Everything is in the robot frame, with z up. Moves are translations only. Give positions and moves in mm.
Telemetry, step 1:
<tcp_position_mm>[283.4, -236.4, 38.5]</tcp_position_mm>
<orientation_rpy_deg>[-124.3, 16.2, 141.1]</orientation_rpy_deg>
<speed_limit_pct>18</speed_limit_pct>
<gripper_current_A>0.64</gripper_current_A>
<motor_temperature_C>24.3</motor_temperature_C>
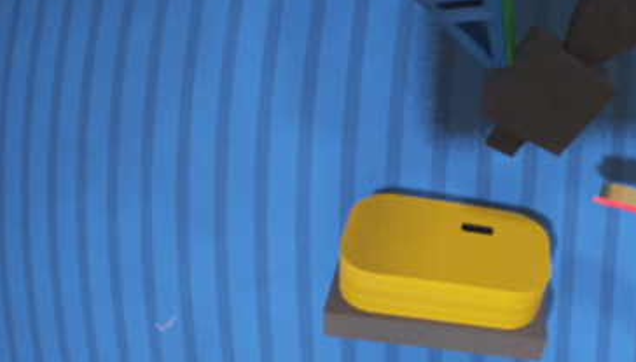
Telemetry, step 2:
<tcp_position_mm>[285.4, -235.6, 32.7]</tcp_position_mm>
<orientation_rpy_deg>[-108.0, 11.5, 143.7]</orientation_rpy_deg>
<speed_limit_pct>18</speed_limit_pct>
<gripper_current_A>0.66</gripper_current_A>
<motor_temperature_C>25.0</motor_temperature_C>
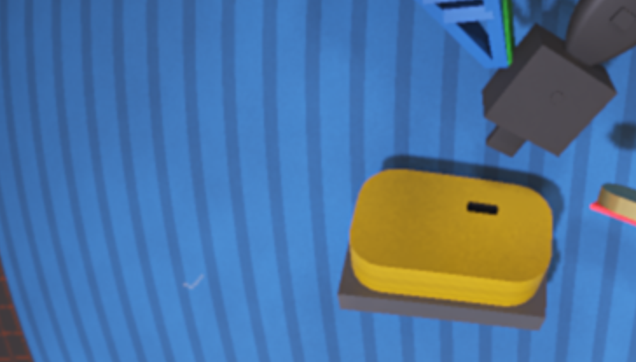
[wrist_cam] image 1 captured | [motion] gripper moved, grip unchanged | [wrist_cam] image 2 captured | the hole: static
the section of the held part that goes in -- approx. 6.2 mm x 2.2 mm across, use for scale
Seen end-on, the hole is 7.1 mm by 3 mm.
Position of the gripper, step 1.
[283.4, -236.4, 38.5]

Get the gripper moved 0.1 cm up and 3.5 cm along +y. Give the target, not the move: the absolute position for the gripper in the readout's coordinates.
[285.4, -200.6, 33.7]
